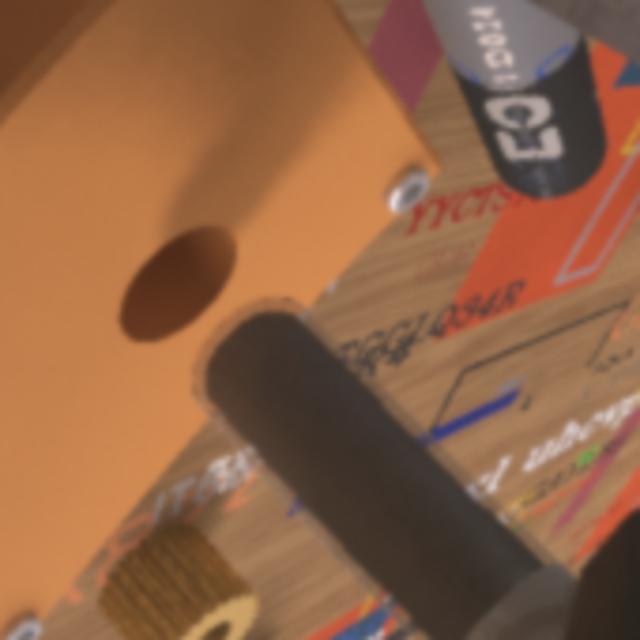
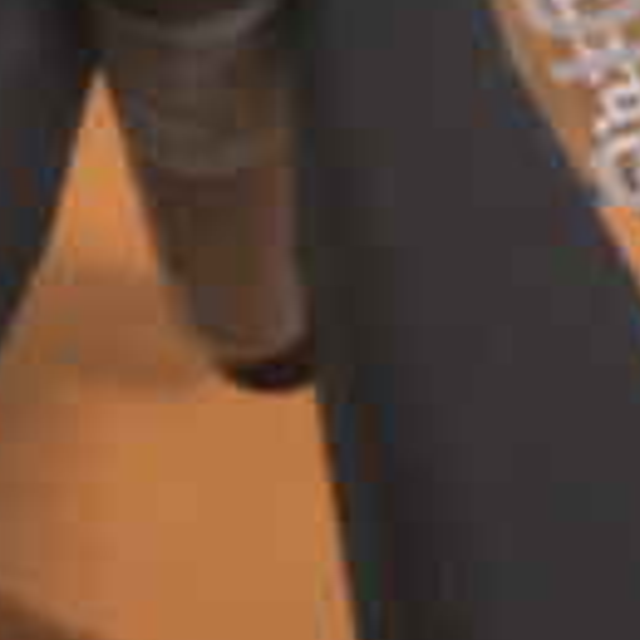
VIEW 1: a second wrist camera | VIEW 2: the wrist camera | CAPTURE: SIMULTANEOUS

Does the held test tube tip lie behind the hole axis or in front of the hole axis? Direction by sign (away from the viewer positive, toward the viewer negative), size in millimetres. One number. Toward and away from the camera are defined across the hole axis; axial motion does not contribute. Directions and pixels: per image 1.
-3.9
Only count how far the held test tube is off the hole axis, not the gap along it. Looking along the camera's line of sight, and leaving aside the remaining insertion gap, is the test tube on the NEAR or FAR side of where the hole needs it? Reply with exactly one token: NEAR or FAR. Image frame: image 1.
NEAR
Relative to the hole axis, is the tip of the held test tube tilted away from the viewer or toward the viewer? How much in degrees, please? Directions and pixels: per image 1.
away, 3 deg
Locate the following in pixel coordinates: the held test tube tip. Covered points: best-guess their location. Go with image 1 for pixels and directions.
(243, 348)
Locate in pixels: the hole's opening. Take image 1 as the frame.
(179, 285)
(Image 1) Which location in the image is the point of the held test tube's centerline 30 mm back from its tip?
(458, 573)
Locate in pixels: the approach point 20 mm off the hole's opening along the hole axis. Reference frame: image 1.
(302, 417)
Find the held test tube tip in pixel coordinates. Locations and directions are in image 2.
(241, 297)
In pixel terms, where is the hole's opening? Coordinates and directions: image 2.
(272, 324)
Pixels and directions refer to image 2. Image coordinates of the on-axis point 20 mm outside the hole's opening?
(266, 225)
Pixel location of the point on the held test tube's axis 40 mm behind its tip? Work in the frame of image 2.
(202, 55)
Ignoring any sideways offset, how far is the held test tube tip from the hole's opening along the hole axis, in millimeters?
12.5 mm
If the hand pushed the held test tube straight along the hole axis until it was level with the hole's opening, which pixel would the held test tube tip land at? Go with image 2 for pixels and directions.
(246, 353)
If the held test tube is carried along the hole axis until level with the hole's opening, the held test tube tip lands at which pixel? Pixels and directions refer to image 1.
(168, 266)
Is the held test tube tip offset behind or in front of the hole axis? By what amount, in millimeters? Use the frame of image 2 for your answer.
in front, 2.9 mm
